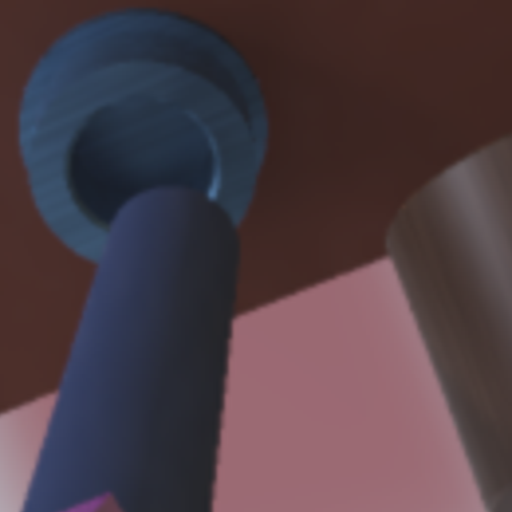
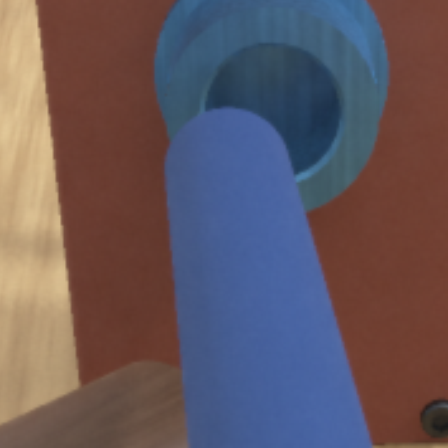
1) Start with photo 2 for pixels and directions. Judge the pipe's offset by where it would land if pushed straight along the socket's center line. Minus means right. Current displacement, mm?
5.2 mm
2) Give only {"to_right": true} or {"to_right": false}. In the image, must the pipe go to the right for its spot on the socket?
{"to_right": true}
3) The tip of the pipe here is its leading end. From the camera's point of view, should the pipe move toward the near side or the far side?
Toward the near side.
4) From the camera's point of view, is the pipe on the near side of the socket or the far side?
The far side.
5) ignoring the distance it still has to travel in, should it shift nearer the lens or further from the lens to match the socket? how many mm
nearer the lens, 1.5 mm
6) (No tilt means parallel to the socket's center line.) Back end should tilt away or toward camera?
away
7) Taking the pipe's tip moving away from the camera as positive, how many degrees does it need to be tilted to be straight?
-3°
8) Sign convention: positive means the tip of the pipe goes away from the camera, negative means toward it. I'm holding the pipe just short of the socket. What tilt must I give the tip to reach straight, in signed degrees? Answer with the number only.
-3
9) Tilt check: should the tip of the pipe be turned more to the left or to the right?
right
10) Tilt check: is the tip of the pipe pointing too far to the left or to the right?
left
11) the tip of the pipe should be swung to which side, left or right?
right
